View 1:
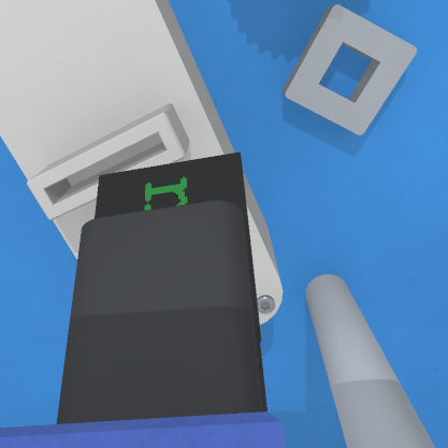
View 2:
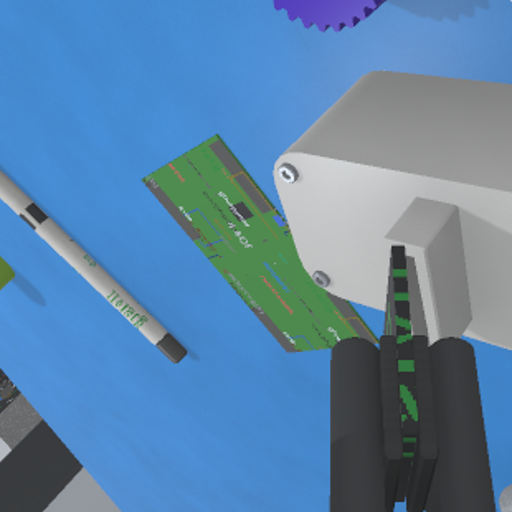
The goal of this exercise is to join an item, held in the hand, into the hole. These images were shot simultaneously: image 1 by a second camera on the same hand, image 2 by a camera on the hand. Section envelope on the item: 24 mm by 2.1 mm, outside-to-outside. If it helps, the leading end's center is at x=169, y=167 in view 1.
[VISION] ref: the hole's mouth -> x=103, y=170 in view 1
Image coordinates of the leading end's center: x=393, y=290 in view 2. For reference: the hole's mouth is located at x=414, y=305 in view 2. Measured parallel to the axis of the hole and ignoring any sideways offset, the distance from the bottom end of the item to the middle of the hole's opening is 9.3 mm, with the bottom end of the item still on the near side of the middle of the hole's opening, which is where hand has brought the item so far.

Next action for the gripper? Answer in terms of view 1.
Swing the item's tail end 5° left and 32° up in the image, pivoting on its leading end. Roll it 15° counterclockwise, as seen from its tail end. Move the item 13.6 mm left and 3.4 mm down in the image. Then slide it straight in.
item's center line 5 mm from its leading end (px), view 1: x=169, y=190
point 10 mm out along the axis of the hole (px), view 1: x=90, y=185
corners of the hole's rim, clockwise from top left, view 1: x=43, y=189, x=157, y=132, x=166, y=150, x=53, y=204
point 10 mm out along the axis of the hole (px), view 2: x=388, y=342
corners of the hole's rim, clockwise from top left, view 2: x=396, y=253, x=413, y=258, x=431, y=351, x=415, y=346
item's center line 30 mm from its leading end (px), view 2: x=403, y=457
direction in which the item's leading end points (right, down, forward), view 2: [0.00, -0.79, 0.61]
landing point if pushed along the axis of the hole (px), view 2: x=419, y=255
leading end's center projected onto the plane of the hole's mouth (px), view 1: x=174, y=154
